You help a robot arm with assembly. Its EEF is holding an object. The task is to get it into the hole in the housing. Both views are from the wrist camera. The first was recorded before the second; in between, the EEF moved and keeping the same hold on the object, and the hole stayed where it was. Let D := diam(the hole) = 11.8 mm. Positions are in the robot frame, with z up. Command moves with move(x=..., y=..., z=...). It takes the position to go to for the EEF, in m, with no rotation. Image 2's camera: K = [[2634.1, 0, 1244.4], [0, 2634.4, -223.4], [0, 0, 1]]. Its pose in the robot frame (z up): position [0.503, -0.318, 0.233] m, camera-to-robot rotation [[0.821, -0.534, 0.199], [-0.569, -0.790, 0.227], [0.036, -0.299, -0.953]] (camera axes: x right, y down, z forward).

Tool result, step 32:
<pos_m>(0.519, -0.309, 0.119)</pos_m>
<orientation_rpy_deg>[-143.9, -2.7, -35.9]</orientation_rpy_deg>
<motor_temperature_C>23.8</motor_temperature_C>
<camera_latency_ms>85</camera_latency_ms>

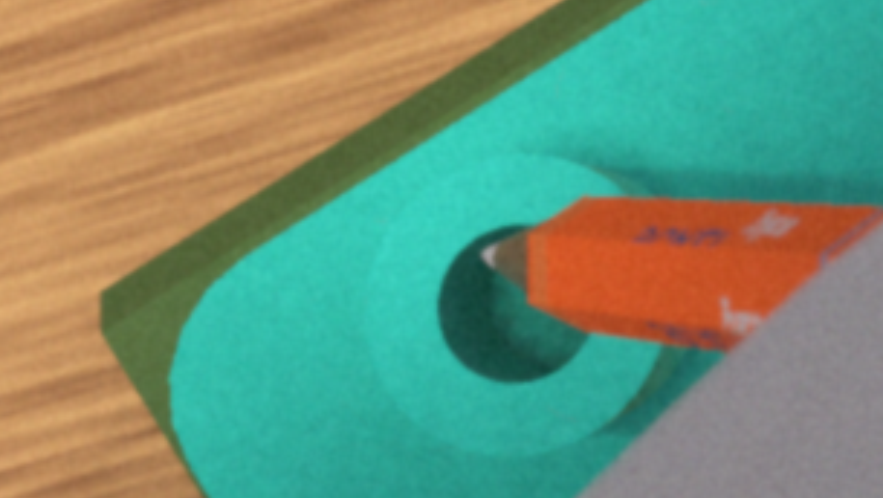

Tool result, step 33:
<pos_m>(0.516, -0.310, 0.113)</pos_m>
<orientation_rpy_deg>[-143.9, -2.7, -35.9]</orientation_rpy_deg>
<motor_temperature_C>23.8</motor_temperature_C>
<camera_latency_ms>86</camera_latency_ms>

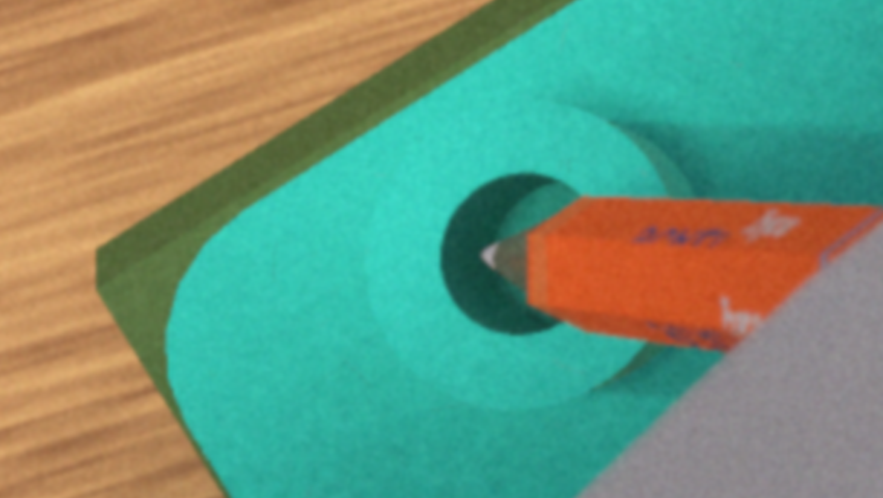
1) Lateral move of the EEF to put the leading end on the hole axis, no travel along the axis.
move(x=0.517, y=-0.311, z=0.113)
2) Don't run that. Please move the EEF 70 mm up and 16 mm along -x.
move(x=0.500, y=-0.310, z=0.183)
